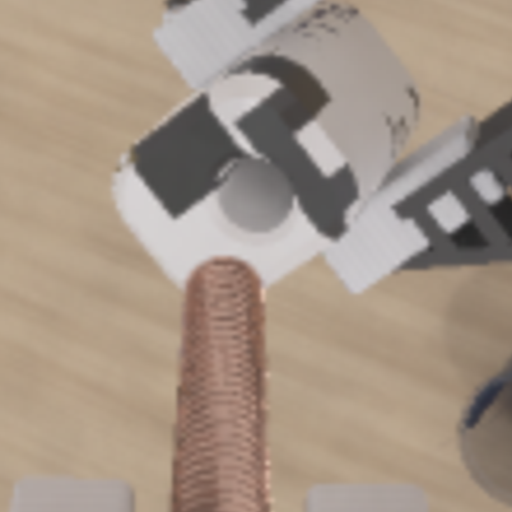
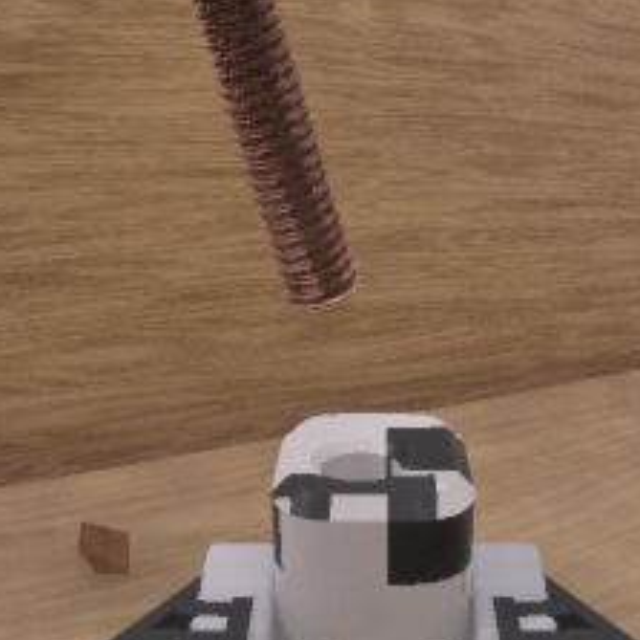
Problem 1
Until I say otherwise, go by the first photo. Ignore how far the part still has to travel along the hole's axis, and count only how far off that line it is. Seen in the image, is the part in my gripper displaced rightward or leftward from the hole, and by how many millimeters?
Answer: Rightward, 3.4 mm
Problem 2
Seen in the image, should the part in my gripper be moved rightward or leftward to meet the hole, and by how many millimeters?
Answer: Leftward, 3.4 mm
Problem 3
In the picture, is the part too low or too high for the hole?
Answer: It's too low in the picture.
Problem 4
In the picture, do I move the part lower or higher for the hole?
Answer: Move it higher in the picture.
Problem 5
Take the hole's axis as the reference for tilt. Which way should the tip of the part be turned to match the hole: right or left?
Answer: Right
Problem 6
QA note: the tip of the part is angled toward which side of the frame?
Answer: Left
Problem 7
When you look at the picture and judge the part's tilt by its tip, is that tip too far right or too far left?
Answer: The tip is too far left.
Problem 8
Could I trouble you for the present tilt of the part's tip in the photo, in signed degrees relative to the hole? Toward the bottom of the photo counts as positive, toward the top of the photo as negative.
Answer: -3°
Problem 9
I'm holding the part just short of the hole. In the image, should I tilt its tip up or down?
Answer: Down
